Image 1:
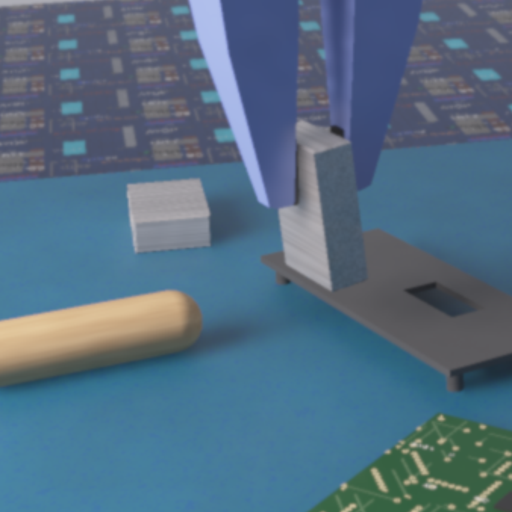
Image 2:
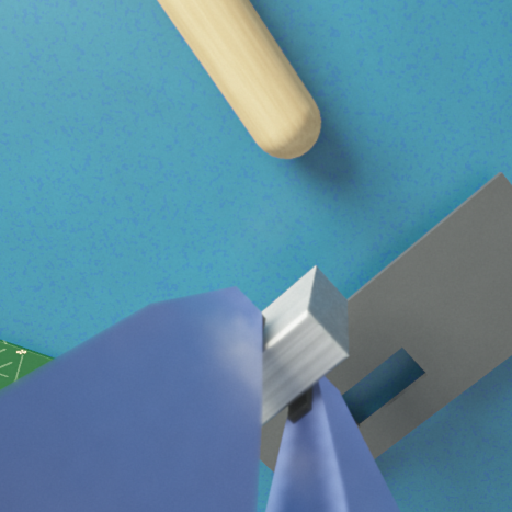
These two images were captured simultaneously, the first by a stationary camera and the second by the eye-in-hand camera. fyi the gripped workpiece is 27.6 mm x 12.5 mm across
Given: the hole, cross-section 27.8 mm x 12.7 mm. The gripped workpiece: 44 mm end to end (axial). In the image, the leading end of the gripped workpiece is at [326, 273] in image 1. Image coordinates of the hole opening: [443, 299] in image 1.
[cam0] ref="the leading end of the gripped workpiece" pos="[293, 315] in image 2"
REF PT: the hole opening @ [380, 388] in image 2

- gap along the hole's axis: 0.018 m
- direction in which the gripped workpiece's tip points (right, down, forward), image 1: [0.13, 0.95, 0.30]
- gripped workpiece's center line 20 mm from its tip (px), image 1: [318, 211]
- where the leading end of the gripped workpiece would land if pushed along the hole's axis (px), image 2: [294, 294]
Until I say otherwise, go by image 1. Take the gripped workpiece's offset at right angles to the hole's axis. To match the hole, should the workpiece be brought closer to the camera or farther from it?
Farther
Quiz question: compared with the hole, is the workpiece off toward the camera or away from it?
Toward it
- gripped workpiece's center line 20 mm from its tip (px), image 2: [286, 338]
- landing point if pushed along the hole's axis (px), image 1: [329, 327]
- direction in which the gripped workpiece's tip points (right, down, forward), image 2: [0.04, -0.25, 0.97]
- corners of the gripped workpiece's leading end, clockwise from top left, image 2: [243, 330], [316, 268], [343, 299], [271, 359]
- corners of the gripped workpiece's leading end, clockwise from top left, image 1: [289, 266], [320, 255], [365, 280], [332, 291]
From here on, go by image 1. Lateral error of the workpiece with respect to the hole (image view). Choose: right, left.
Left
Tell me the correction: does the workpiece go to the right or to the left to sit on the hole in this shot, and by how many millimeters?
To the right, 35 millimeters
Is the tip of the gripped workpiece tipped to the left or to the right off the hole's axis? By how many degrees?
5° right
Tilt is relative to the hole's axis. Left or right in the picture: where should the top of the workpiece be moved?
Right
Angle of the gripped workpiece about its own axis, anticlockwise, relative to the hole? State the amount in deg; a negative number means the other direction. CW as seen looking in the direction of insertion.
0
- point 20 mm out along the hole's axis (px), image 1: [442, 238]
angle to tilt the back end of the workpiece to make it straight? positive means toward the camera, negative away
-3°
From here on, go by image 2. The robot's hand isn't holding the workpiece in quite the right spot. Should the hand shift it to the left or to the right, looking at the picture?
It should shift it to the right.
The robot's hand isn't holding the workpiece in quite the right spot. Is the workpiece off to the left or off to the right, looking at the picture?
It's off to the left.
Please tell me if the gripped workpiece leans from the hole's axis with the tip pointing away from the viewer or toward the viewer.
away
